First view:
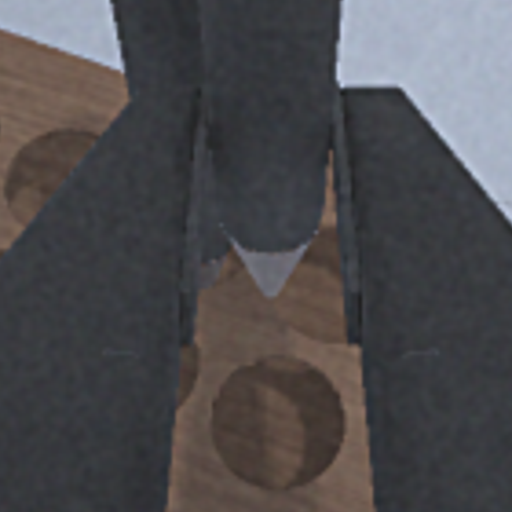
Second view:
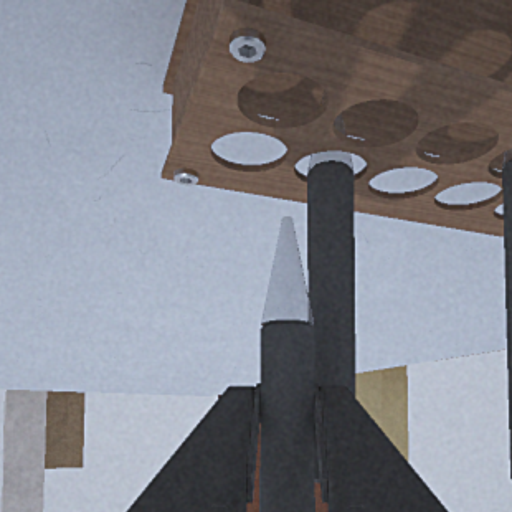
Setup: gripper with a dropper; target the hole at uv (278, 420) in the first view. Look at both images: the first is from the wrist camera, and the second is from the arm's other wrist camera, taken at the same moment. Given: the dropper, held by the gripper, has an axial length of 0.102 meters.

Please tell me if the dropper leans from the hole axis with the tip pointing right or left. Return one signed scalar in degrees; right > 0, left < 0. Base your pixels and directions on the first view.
0
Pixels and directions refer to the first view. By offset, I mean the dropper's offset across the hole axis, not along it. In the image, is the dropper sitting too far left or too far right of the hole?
Left
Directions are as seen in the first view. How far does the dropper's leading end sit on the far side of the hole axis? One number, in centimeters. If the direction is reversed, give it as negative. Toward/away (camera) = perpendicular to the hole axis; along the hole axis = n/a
1.1
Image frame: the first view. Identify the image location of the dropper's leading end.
[270, 288]
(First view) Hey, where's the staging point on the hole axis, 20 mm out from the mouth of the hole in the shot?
[278, 373]
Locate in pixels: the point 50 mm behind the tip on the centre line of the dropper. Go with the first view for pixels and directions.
[270, 79]
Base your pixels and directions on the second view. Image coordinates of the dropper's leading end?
[287, 218]
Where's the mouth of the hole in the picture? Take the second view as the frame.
[282, 102]
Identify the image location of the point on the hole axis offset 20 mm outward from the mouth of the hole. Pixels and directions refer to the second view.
[282, 199]
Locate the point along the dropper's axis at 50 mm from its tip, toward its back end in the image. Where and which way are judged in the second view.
[287, 446]
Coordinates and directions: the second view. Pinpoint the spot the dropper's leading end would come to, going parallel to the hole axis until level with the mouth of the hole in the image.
[287, 133]
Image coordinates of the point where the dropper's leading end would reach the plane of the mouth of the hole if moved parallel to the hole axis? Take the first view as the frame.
[270, 340]
